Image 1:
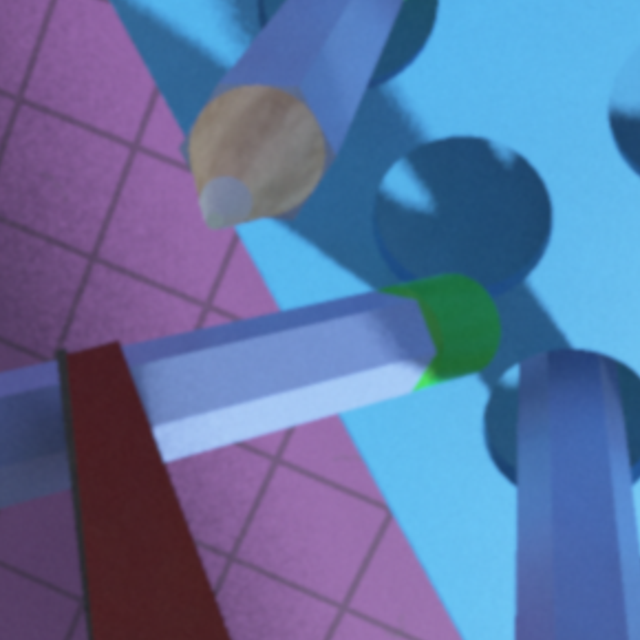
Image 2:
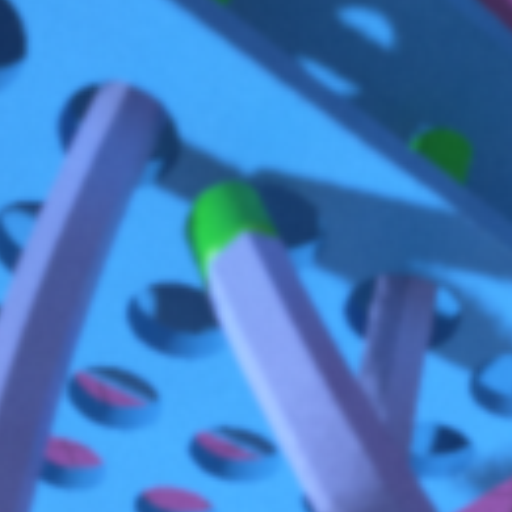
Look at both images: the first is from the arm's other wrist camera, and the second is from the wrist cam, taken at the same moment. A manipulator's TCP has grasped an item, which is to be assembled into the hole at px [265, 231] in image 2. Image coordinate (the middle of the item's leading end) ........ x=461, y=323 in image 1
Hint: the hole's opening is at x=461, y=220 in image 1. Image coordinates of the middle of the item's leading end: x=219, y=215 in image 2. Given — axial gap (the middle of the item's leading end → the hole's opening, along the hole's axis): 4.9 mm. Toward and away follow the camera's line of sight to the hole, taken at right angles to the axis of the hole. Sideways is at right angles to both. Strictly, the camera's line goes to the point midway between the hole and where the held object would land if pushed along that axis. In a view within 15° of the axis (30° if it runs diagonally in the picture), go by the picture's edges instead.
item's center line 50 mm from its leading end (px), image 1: x=75, y=420
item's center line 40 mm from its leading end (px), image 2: x=336, y=444
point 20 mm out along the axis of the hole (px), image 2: x=225, y=365
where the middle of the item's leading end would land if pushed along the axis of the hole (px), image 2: x=231, y=183
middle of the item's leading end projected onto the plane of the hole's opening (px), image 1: x=463, y=307

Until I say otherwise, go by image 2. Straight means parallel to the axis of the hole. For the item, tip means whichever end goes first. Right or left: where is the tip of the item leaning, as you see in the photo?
left

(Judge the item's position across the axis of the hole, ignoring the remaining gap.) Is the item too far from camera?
No

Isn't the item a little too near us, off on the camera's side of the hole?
Yes

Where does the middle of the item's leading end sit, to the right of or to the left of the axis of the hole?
left

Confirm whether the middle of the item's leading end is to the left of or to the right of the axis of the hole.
left
